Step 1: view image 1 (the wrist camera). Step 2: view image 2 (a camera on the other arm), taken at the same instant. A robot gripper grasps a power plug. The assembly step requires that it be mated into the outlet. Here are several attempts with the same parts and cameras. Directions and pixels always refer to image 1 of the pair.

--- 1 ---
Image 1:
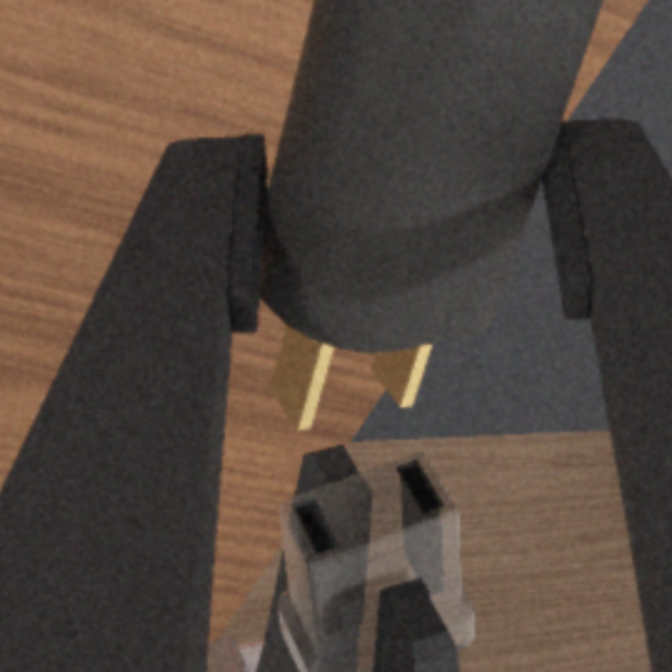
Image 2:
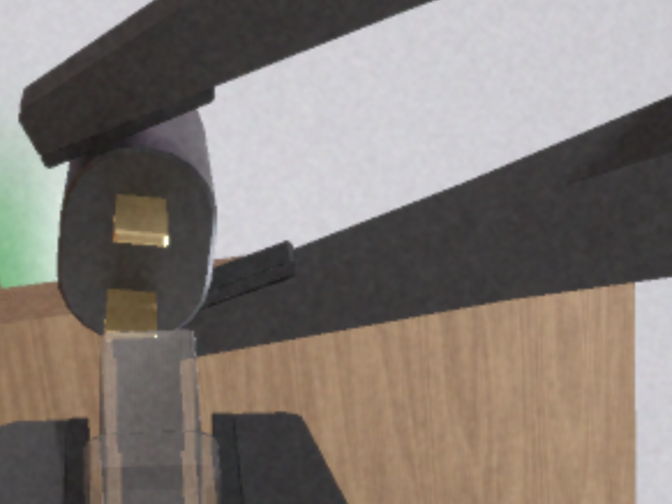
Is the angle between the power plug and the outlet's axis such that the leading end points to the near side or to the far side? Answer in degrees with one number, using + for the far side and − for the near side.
-5.3

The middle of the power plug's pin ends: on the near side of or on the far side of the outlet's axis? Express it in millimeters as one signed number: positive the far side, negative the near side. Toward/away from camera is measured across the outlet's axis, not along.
0.5

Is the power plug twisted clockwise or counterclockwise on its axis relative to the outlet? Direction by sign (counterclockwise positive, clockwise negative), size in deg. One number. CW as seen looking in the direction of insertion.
7.4

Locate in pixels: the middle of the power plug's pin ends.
[340, 400]

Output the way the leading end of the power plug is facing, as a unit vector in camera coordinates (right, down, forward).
[-0.23, 0.85, 0.48]

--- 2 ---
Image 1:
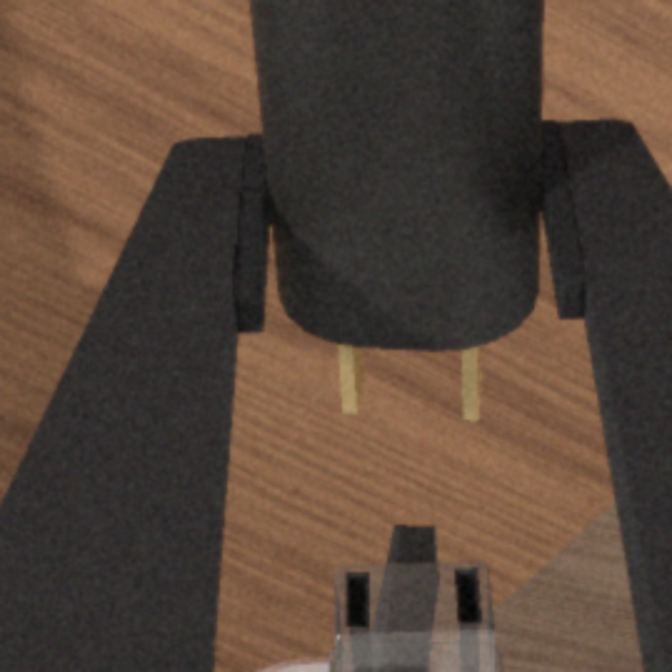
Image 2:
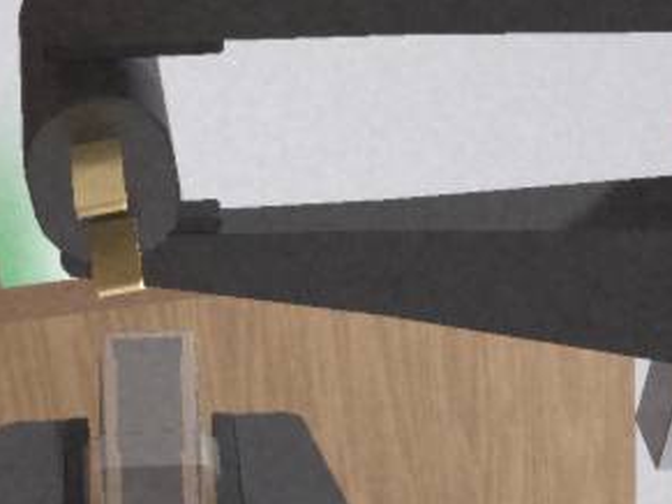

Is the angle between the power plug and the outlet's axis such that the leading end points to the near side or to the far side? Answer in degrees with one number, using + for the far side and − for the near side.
-3.3

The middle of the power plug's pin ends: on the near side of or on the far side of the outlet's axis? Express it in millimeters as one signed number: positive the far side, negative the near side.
4.2

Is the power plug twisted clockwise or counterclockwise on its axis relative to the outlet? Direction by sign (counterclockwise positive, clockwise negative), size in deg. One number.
-7.7

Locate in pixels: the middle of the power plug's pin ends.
[412, 398]

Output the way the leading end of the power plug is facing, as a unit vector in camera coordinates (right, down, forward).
[0.05, 0.84, 0.54]

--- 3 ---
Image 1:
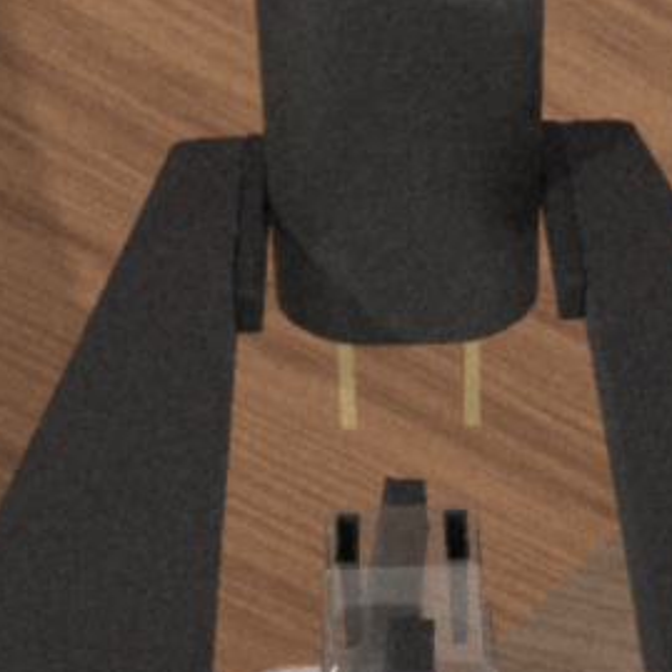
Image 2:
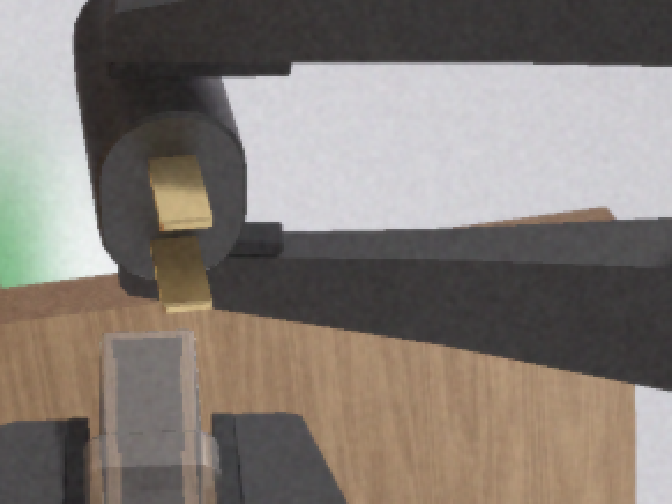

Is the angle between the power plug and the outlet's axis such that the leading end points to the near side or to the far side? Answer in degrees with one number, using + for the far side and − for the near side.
-5.2

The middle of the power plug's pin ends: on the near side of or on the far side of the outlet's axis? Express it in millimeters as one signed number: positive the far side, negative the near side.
-5.4

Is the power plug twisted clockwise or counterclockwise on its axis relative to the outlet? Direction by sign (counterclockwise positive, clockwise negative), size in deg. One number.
0.0

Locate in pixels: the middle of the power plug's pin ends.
[409, 410]

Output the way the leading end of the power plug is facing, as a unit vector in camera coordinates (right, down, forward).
[0.04, 0.89, 0.46]

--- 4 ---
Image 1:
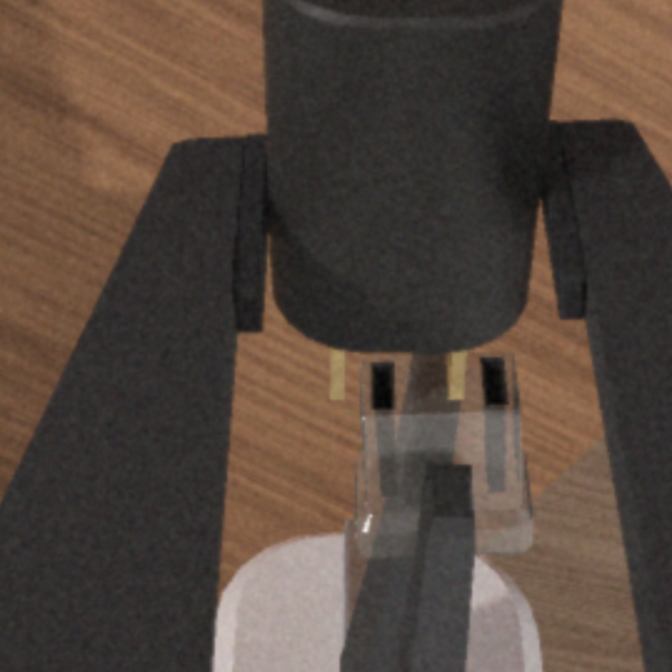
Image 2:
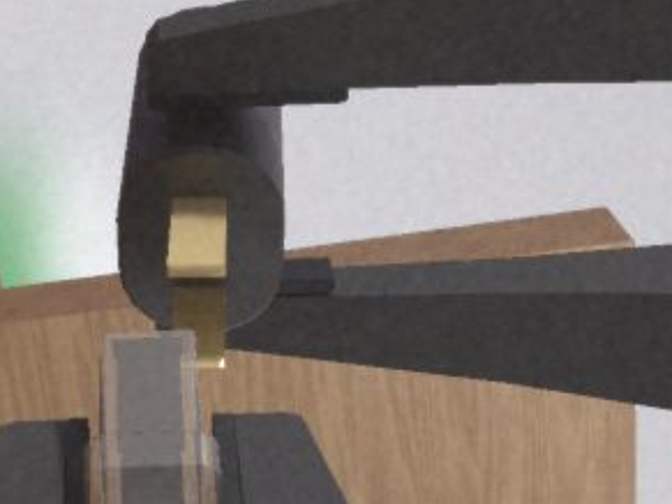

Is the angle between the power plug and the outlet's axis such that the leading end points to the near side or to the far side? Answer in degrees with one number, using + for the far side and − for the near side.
4.4

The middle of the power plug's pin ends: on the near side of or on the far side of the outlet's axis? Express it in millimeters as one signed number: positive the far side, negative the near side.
-5.6

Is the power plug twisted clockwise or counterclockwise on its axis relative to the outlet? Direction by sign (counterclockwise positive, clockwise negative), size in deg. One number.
-0.1

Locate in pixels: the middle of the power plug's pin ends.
[395, 379]

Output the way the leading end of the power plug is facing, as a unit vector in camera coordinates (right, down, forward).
[-0.01, 0.77, 0.64]

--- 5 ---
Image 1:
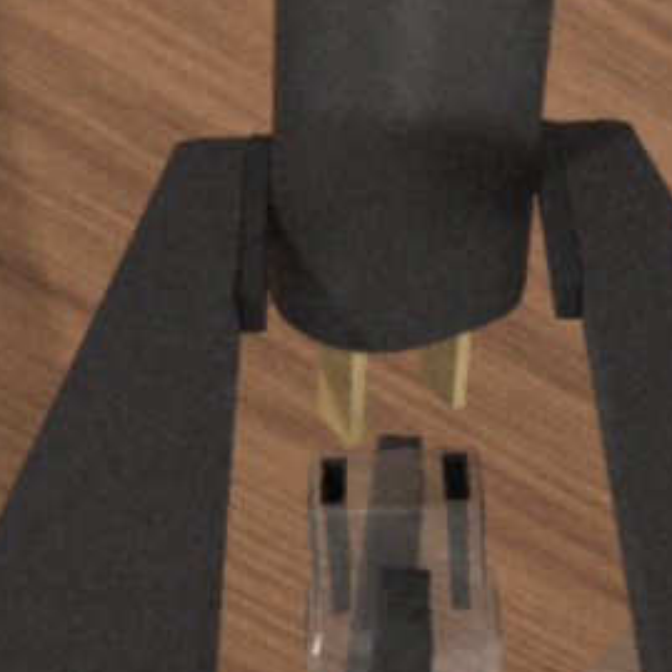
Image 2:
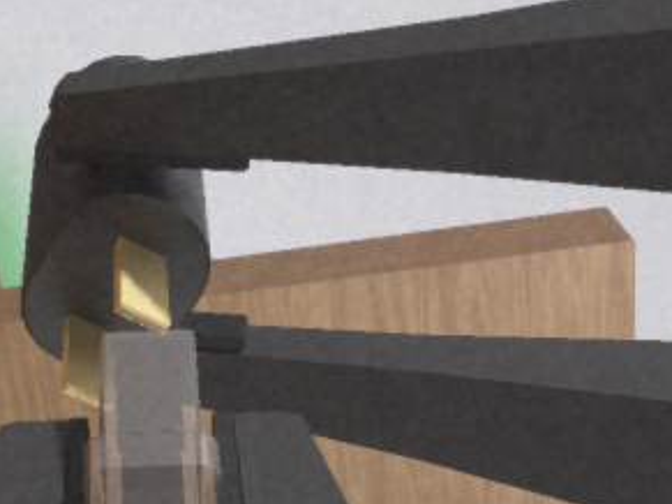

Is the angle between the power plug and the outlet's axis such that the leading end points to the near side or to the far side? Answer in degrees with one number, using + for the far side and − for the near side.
0.3

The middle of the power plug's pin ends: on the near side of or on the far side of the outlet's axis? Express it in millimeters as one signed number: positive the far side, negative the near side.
3.8

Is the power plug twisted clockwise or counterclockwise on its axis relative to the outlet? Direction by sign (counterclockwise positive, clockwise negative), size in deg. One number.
31.9

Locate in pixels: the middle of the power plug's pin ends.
[391, 412]

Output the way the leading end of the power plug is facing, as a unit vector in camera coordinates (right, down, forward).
[-0.03, 0.90, 0.44]

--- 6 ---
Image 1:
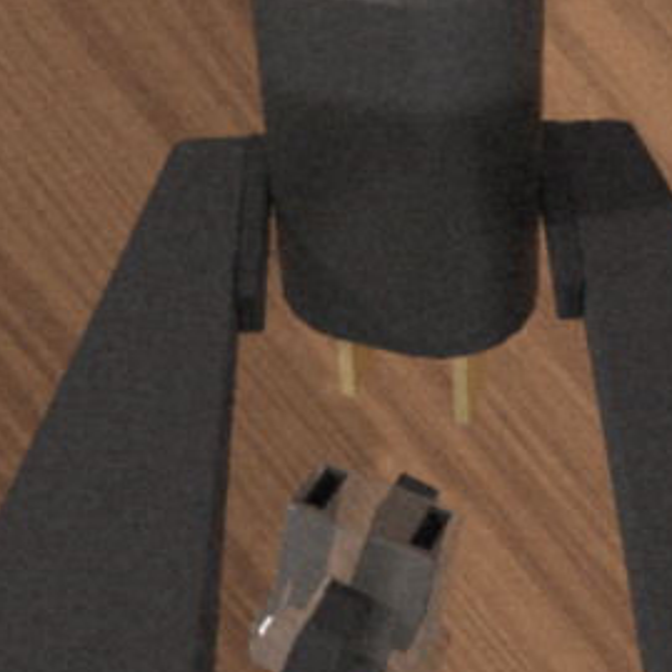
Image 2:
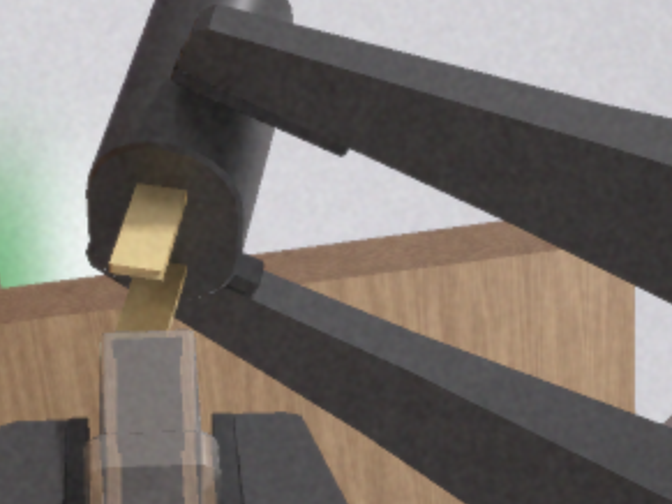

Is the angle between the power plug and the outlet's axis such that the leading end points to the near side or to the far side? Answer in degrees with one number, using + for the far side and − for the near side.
12.3

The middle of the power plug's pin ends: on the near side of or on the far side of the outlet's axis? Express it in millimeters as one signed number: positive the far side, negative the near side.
0.9

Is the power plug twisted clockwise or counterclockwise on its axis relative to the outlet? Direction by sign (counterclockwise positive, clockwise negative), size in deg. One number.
1.5

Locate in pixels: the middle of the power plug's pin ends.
[414, 390]

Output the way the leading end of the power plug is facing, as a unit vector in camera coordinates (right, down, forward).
[0.06, 0.81, 0.58]
